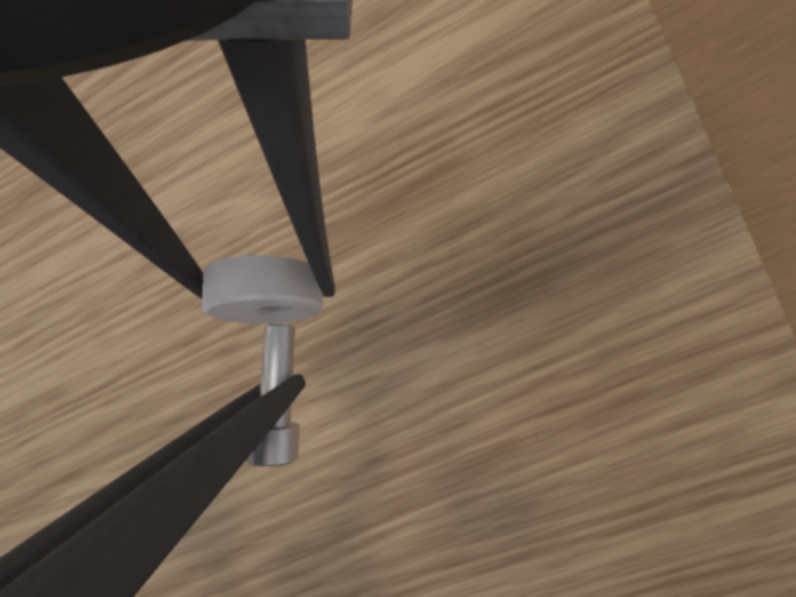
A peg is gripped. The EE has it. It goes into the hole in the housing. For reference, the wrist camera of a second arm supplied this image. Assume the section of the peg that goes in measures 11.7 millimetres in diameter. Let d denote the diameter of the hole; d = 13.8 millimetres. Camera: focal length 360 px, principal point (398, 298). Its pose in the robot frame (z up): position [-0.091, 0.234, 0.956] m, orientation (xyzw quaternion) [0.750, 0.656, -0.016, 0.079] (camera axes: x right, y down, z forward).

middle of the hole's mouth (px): (276, 310)
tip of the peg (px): (280, 325)
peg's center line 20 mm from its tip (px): (277, 377)
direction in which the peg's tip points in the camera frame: [-0.01, -0.98, 0.19]
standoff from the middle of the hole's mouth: 7 mm
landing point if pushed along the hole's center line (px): (279, 309)
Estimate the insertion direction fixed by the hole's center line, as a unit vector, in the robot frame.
[-0.95, 0.00, -0.32]
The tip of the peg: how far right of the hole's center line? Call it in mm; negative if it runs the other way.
+1
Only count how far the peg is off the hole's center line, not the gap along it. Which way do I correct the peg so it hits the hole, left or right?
left
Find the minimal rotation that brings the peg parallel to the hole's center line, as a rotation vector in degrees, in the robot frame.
[-2, -2, 5]
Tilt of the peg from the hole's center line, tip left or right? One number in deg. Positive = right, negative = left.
+3
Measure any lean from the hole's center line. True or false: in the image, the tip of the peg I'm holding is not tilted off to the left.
True
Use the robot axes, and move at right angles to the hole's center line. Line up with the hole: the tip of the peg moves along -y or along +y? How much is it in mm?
2 mm -y
